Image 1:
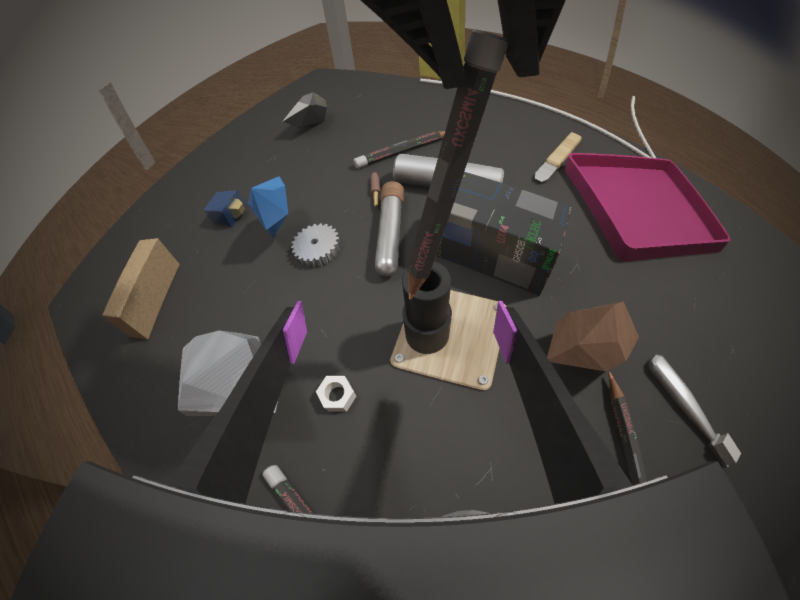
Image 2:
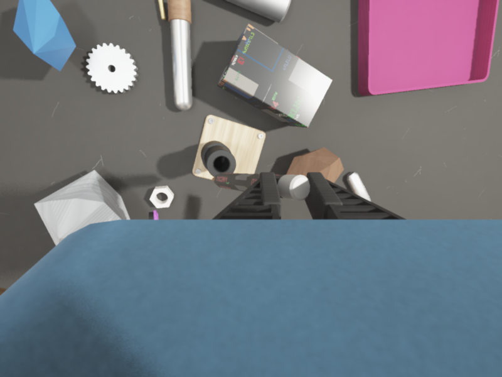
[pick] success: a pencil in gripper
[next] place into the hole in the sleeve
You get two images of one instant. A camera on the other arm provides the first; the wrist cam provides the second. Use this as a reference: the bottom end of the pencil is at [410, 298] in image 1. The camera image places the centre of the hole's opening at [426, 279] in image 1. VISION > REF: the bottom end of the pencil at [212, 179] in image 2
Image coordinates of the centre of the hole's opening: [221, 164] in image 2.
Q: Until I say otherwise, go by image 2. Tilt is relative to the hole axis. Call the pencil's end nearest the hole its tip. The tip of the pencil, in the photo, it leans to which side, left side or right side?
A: left

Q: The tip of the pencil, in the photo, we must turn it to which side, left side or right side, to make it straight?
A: right

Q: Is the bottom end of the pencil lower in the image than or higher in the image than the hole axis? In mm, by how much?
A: 11.2 mm lower

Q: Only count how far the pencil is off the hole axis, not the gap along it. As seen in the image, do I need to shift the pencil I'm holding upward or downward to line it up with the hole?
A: upward

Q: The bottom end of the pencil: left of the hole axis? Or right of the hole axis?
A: left

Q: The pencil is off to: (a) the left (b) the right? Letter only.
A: a

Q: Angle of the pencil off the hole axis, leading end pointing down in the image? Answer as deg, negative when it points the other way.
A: 10

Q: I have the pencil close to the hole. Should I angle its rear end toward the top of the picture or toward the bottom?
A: Bottom
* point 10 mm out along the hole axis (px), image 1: [426, 266]
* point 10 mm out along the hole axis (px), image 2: [223, 166]
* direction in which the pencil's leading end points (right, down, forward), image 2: [-0.46, -0.06, 0.89]
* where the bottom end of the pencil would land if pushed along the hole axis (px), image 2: [212, 178]
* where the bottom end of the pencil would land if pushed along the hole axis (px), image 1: [410, 299]

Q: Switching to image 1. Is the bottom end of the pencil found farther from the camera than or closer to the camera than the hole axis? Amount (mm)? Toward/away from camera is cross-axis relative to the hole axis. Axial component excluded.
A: 11.0 mm closer

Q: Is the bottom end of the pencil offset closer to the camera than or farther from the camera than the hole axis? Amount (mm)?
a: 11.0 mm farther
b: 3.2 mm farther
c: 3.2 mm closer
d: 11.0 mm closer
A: d
